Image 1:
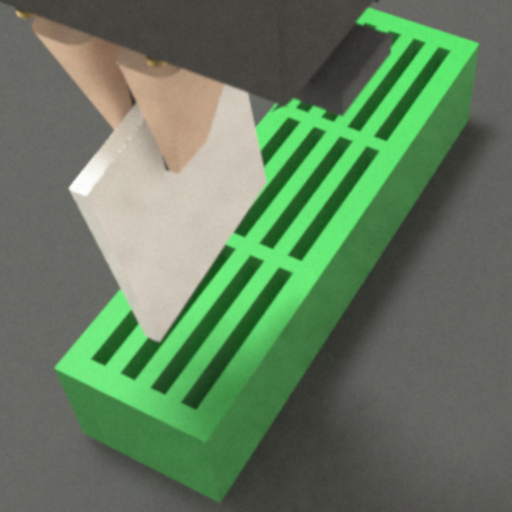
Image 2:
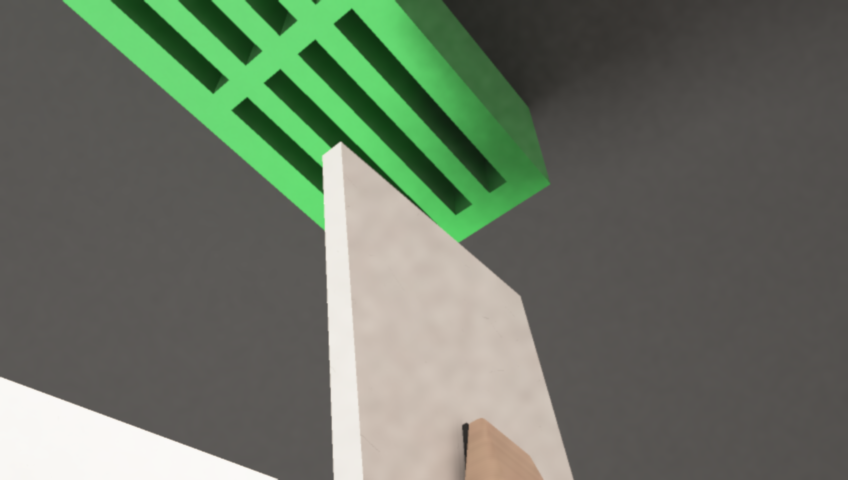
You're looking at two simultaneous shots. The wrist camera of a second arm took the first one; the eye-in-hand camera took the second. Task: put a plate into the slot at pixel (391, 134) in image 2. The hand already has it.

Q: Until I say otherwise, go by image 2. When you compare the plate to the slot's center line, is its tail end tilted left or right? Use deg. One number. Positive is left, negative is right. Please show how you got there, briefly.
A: Leading end at (432, 233)
30 mm back along its center line: (452, 338)
If it were straight, that would be at (437, 328)
The difference has a component of 15.4 px right
At about 5.18 px/mm, that's 15.4 / 5.18 = 3.0 mm
Its tail end leans asin(3.0 / 30) = 6° that way, so its leading end points left
So: -6
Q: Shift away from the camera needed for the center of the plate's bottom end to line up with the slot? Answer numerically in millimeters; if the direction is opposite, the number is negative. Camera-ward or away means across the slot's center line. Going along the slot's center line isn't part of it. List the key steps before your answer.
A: Image 2: leading end at (432, 233), slot at (391, 134)
Image 1: leading end at (208, 256), slot at (210, 321)
Let g be the gap along the axis, d the offset away from image 2's camera, and s the offset to the right in image 2
s ≈ 9.8 mm
In image 2 it looks 21.5 mm out along the axis: 0.5 g + 0.87 d - 0.04 s = 21.5
In image 1 it looks 20.2 mm out along the axis: 0.59 g - 0.13 d - 0.8 s = 20.2
Solving: g = 47.1 mm, d = -1.9 mm
So: 1.9
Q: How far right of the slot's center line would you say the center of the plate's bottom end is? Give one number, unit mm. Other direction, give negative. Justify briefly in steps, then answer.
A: Leading end at (432, 233), slot at (391, 134)
Gap along the axis ≈ 47.3 mm
Pushed straight in, it lands at (427, 128)
Its miss has a component of 35.7 px right
Scale that way ≈ 3.63 px/mm
Offset = 35.7 / 3.63 = 9.8 mm
So: 9.8
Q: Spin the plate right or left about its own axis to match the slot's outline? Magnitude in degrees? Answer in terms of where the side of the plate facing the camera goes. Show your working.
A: Across its leading end, its midline runs from (424, 238) to (441, 227)
Matched to the slot, that would run from (424, 238) to (441, 227)
So it's rolled about 0°
So: 0°
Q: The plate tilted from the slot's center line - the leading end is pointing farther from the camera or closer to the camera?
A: Closer
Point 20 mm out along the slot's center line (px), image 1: (203, 287)
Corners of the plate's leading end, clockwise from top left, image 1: (253, 177), (266, 182), (159, 342), (145, 336)
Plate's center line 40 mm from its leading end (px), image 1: (183, 181)
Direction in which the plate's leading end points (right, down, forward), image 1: [0.05, 0.49, 0.87]
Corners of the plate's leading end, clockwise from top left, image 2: (322, 155), (340, 141), (520, 295), (504, 305)
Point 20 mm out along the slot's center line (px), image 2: (390, 174)
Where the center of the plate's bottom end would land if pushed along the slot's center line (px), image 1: (223, 340)
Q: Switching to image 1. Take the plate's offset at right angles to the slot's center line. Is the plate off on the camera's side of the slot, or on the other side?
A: the camera's side
